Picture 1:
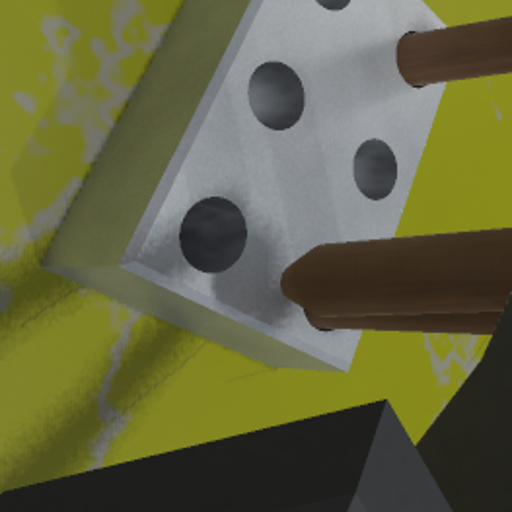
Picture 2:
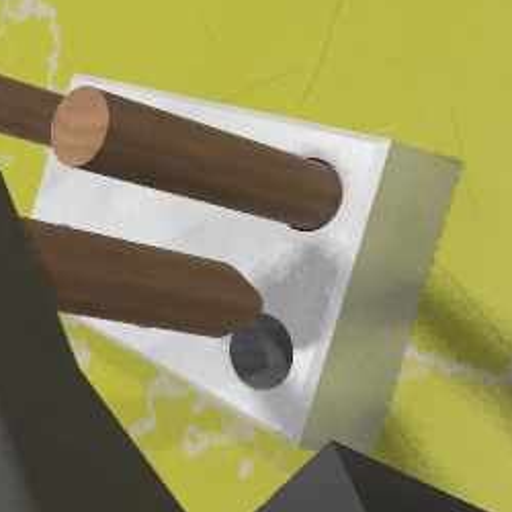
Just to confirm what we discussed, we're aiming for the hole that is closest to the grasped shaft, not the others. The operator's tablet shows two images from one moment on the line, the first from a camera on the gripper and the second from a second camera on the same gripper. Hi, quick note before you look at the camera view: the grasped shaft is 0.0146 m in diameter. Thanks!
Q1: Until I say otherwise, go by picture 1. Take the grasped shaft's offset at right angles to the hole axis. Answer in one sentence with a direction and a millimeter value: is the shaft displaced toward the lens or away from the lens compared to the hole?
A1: It is displaced 7.0 mm away from the lens.
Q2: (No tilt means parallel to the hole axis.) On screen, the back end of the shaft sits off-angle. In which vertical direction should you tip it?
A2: Down
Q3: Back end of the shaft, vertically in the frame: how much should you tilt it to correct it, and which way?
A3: 3°, down
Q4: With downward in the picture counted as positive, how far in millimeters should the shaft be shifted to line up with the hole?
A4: -10.0 mm
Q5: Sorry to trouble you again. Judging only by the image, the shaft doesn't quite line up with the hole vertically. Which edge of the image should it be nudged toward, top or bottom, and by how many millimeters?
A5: Top, 10.0 mm
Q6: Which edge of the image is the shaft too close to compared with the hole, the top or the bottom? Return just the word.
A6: bottom
